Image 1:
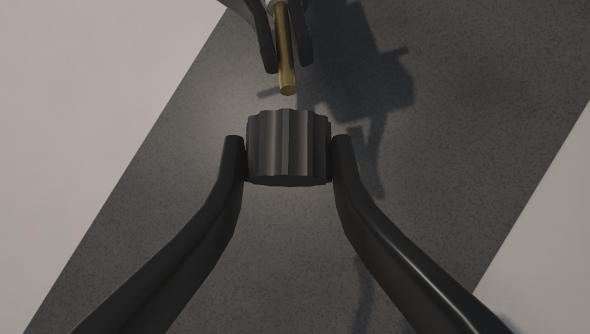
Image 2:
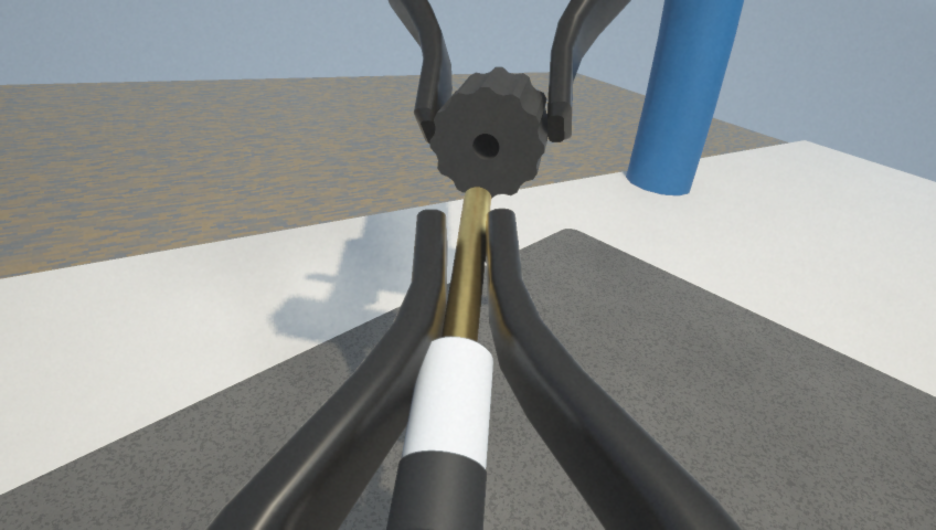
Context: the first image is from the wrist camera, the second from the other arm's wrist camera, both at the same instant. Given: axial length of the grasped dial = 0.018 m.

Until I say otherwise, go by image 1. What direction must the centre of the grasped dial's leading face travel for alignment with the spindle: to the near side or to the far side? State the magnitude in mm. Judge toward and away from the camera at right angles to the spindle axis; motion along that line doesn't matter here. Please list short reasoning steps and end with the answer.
Image 1: leading end at (288,123), spindle at (288,90)
Image 2: leading end at (485,146), spindle at (477,198)
Let g be the gap along the axis, d the offset away from image 1's camera, and s the offset to the right in image 1
s ≈ -0.9 mm
In image 1 it looks 9.7 mm out along the axis: 0.8 g + 0.6 d = 9.7
In image 2 it looks 11.4 mm out along the axis: 0.63 g - 0.77 d - 0.13 s = 11.4
Solving: g = 14.3 mm, d = -2.9 mm
=> 2.9 mm to the far side

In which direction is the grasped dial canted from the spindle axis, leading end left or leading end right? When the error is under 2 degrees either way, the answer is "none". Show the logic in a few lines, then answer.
Leading end at (288,123)
10 mm back along its center line: (288,155)
If it were straight, that would be at (291,153)
The difference has a component of 3.5 px left
At about 3.37 px/mm, that's 3.5 / 3.37 = 1.0 mm
Its rear end leans asin(1.0 / 10) = 6° that way, so its leading end points right
=> Right

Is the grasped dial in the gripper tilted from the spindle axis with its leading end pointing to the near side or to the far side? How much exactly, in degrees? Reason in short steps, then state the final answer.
Leading end at (288,123)
10 mm back along its center line: (288,155)
If it were straight, that would be at (291,153)
The difference has a component of 3.1 px to the far side
At about 1.46 px/mm, that's 3.1 / 1.46 = 2.1 mm
Its rear end leans asin(2.1 / 10) = 12° that way, so its leading end points to the near side
=> 12 degrees to the near side
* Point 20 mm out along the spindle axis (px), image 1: (293,144)
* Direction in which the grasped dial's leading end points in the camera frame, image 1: [0.01, -0.98, 0.19]
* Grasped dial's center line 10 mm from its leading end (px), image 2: (493,131)
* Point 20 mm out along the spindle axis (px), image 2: (484,144)
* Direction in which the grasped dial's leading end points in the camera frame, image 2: [-0.21, 0.55, -0.81]
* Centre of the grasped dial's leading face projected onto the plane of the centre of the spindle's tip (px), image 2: (480,186)
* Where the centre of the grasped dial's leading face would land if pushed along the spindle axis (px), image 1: (285,85)
